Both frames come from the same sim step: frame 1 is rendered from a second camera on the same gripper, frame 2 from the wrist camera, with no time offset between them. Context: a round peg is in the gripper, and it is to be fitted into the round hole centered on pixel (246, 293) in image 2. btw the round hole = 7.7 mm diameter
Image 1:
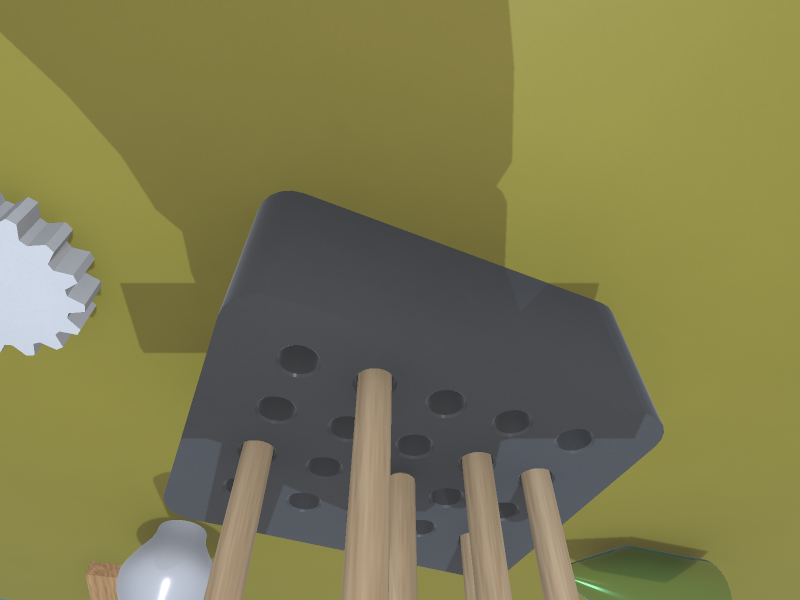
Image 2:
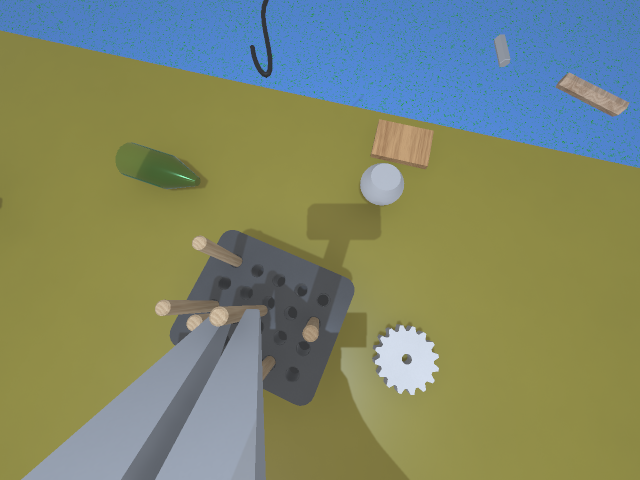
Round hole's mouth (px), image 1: (446, 498)
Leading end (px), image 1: (400, 478)
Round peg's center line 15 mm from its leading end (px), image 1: (400, 543)
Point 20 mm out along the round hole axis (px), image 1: (452, 583)
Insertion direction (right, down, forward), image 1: [0.00, -0.64, 0.77]
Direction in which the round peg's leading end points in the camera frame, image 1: [0.00, -0.64, 0.77]
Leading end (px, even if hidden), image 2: (262, 310)
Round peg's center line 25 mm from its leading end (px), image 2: (251, 311)
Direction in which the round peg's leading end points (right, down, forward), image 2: [0.00, 0.24, 0.97]
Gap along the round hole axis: 2 mm
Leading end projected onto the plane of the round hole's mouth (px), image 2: (262, 310)
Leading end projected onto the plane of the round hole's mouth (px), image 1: (400, 472)

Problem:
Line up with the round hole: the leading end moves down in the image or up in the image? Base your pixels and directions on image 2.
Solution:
Up

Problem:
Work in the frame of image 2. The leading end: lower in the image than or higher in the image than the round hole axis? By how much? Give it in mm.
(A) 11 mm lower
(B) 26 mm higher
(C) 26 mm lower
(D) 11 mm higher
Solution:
A

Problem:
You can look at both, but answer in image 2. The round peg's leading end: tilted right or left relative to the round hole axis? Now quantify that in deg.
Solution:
Left, 0.1°

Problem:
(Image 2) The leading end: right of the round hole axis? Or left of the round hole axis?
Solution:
Right

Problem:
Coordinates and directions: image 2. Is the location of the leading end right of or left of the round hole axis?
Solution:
Right

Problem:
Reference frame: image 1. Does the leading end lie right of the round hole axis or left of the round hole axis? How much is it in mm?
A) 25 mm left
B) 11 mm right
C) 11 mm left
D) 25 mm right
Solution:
C

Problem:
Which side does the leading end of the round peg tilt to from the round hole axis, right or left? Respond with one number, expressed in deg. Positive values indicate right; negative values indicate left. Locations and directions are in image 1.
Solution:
0.1
